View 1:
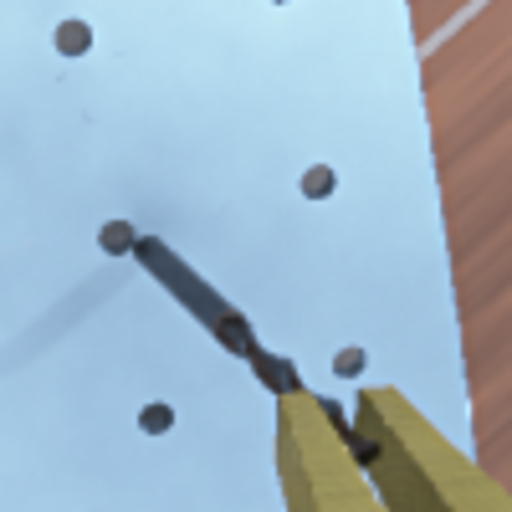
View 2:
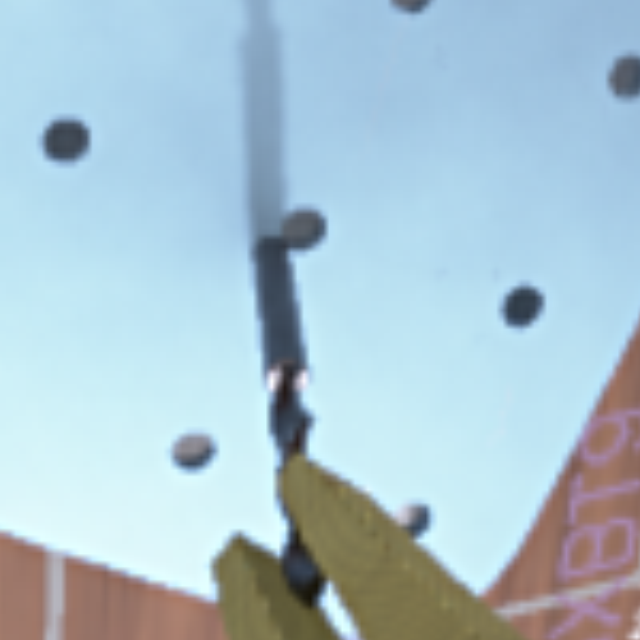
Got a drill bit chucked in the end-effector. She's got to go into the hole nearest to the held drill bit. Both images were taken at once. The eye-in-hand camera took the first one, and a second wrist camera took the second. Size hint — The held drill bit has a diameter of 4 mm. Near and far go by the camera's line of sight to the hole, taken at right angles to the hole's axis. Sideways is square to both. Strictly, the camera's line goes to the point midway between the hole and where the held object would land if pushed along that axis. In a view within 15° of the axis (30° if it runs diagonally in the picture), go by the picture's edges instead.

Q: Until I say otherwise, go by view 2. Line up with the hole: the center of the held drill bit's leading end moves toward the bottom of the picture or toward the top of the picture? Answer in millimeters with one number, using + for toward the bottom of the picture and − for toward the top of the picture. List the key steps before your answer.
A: Leading end at [270, 252], hole at [303, 229]
Gap along the axis ≈ 0.4 mm
Pushed straight in, it lands at [269, 251]
Its miss has a component of 20.5 px toward the bottom of the picture
Scale that way ≈ 9.56 px/mm
Offset = 20.5 / 9.56 = 2.1 mm
So: -2.1
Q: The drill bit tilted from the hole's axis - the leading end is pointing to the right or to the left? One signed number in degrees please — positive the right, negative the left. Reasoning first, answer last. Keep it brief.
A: Leading end at [270, 252]
50 mm back along its center line: [307, 547]
If it were straight, that would be at [402, 471]
The difference has a component of 84.7 px to the left
At about 13.18 px/mm, that's 84.7 / 13.18 = 6.4 mm
Its tail end leans asin(6.4 / 50) = 7° that way, so its leading end points to the right
So: 7
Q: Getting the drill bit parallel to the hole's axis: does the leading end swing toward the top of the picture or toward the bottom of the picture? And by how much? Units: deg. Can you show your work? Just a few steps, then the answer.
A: Leading end at [270, 252]
50 mm back along its center line: [307, 547]
If it were straight, that would be at [402, 471]
The difference has a component of 75.3 px toward the bottom of the picture
At about 11.92 px/mm, that's 75.3 / 11.92 = 6.3 mm
Its tail end leans asin(6.3 / 50) = 7° that way, so its leading end points toward the top of the picture
So: down, 7°
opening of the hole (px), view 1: [117, 237]
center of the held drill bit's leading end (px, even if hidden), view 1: [147, 248]
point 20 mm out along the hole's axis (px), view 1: [147, 296]
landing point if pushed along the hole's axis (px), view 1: [146, 247]
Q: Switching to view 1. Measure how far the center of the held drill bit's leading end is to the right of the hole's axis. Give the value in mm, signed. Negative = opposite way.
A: 2.5
